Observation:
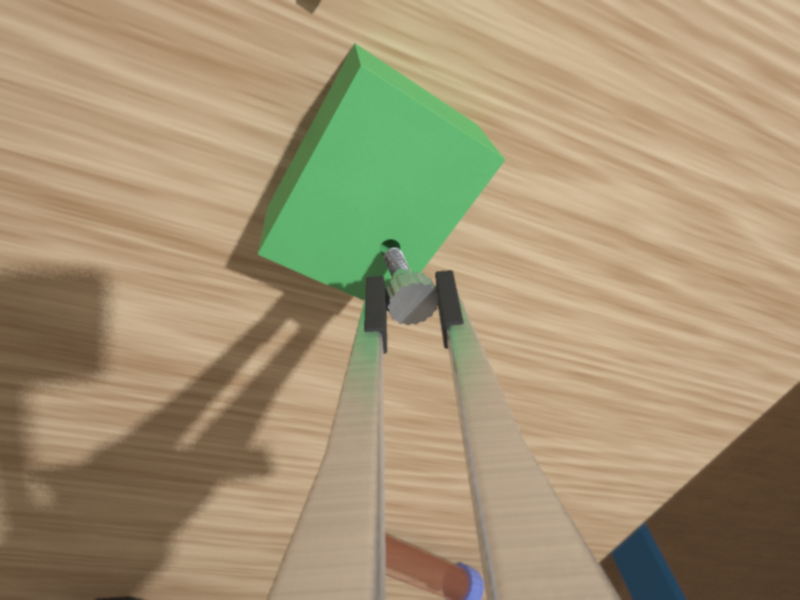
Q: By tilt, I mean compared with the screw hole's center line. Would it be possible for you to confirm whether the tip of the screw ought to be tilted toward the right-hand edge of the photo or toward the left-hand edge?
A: It ought to be tilted toward the right-hand edge.

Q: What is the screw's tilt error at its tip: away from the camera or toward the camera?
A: The tip is off by 3° toward the camera.

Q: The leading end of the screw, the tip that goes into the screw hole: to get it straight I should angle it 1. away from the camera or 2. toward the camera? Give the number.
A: 1

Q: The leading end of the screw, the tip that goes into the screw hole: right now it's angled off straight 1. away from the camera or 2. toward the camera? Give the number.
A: 2
